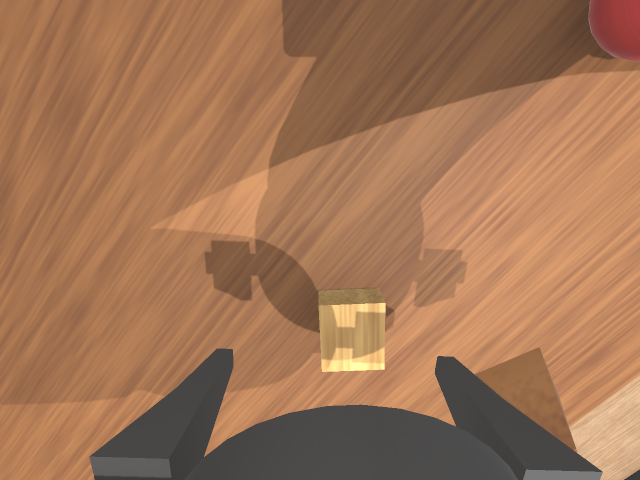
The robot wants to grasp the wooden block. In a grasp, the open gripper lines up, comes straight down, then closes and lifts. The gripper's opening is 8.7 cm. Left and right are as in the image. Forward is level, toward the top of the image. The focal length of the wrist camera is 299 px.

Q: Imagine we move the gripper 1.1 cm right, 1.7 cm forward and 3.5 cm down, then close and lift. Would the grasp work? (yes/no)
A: yes

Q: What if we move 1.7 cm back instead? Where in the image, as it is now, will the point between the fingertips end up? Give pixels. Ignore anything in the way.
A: (334, 392)

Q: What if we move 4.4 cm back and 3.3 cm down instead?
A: (331, 388)

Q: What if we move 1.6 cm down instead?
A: (333, 338)

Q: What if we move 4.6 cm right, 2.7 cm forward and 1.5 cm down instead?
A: (435, 288)
